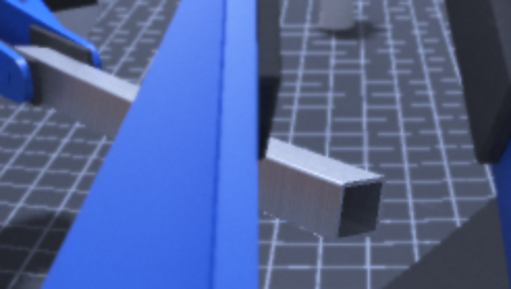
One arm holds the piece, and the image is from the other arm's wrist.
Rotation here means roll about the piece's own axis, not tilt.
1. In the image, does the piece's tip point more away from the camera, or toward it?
toward
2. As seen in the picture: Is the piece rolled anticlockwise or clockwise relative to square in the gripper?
clockwise
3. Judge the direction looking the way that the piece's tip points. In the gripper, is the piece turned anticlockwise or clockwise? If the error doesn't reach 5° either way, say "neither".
anticlockwise
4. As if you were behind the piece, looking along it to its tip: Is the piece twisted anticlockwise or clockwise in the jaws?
anticlockwise
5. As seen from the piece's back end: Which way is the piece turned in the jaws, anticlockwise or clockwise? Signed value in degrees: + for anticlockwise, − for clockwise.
13
